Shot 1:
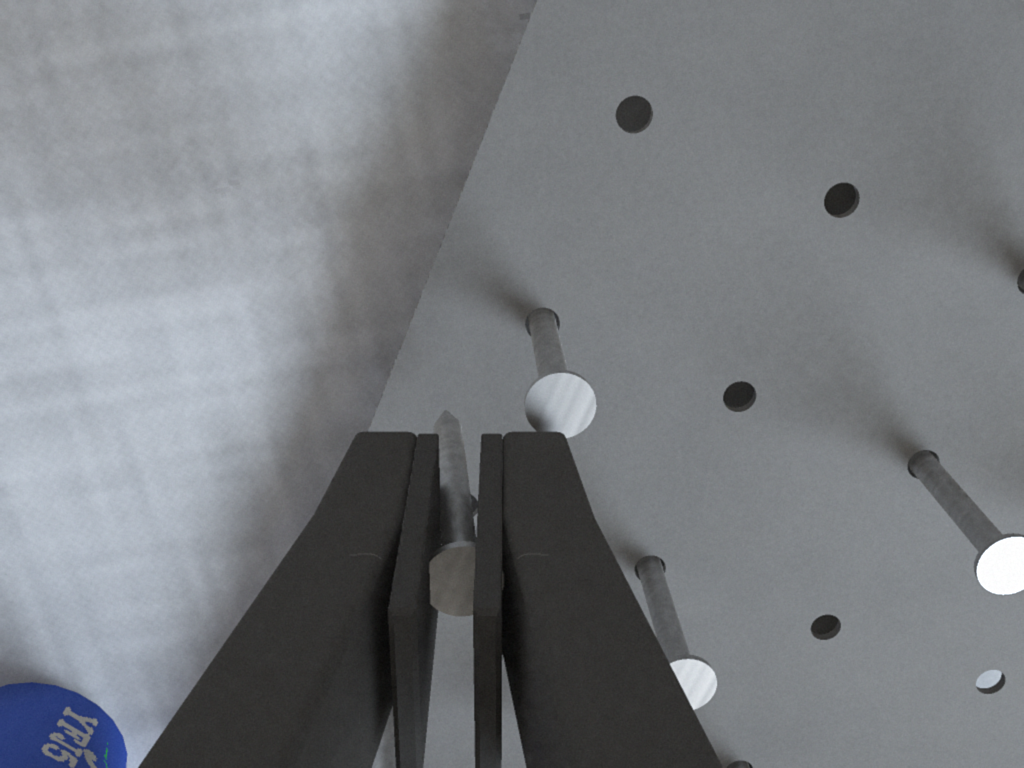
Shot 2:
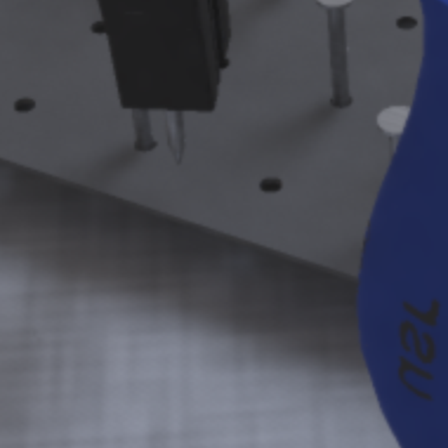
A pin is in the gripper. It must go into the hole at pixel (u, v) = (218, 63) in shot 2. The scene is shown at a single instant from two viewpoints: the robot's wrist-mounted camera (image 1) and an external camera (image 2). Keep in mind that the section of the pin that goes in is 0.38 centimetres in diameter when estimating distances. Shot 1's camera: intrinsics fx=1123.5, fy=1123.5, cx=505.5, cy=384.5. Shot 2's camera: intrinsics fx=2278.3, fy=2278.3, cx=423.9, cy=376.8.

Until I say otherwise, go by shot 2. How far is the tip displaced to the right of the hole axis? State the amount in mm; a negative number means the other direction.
-10.8
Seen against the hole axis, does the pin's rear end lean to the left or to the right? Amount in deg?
Right, 0.4°
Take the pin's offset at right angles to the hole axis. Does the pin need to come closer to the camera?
No.
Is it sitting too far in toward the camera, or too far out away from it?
Too far in toward the camera
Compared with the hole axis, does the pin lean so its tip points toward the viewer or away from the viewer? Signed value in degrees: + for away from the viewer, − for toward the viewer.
-2.7
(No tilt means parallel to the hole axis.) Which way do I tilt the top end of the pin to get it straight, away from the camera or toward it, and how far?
Toward the camera, 2.7 degrees
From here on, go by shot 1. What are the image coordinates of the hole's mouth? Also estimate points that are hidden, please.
(739, 396)
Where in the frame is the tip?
(445, 411)
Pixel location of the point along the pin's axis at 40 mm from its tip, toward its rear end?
(461, 567)
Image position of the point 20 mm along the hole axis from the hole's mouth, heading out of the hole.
(776, 459)
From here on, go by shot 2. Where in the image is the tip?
(179, 164)
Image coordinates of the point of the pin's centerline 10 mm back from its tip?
(174, 124)
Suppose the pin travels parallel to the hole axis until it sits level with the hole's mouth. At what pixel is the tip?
(182, 188)
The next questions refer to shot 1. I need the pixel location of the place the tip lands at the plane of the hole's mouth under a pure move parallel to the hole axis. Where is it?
(446, 393)
